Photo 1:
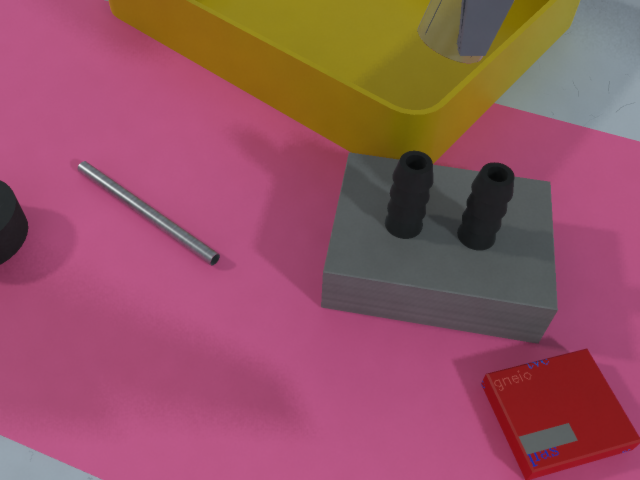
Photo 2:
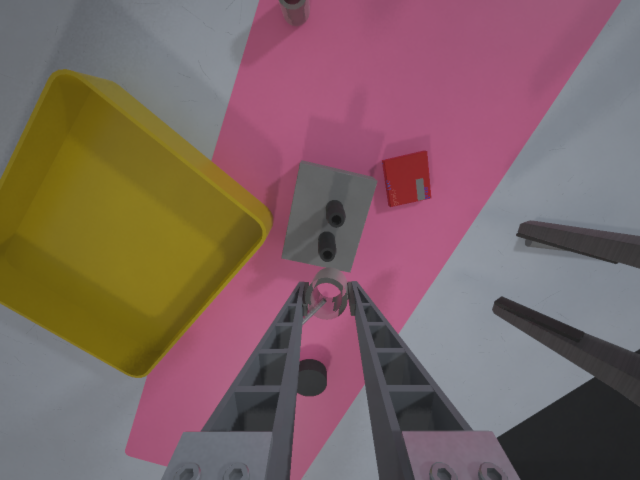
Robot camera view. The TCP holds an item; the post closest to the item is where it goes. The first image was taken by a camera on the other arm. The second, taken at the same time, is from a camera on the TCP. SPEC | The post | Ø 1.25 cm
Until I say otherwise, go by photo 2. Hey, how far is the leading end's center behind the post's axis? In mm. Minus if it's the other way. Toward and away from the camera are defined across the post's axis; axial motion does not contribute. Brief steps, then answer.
Photo 2: leading end at (329,284), post at (327,255)
Photo 1: leading end at (449,43), post at (416,162)
Let g be the gap along the axis, d the offset away from photo 2's camera, and s the offset to the right in photo 2
s ≈ 0.6 mm
In photo 2 it looks 14.7 mm out along the axis: 0.4 g + 0.92 d = 14.7
In photo 1 it looks 29.9 mm out along the axis: 0.72 g - 0.23 d - 0.66 s = 29.9
Solving: g = 41.4 mm, d = -2.0 mm
So: -2.0
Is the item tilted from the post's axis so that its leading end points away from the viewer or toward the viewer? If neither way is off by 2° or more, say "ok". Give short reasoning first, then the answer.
Leading end at (329,284)
20 mm back along its center line: (327,295)
If it were straight, that would be at (331,308)
The difference has a component of 11.8 px toward the viewer
At about 2.0 px/mm, that's 11.8 / 2.0 = 5.9 mm
Its back end leans asin(5.9 / 20) = 17° that way, so its leading end points away from the viewer
So: Away
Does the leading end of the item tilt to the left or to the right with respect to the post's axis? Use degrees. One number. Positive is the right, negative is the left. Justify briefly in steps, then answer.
Leading end at (329,284)
20 mm back along its center line: (327,295)
If it were straight, that would be at (331,308)
The difference has a component of 3.3 px to the left
At about 2.34 px/mm, that's 3.3 / 2.34 = 1.4 mm
Its back end leans asin(1.4 / 20) = 4° that way, so its leading end points to the right
So: 4
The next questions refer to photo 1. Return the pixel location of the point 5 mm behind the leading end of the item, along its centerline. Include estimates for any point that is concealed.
(459,24)
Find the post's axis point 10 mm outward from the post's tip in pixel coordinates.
(421,137)
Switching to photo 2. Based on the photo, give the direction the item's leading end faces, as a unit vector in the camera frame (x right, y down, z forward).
[0.09, -0.06, 0.99]
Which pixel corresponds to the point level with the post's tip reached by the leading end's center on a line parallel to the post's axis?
(328,251)
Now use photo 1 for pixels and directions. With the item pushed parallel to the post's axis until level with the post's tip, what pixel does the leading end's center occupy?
(423,163)
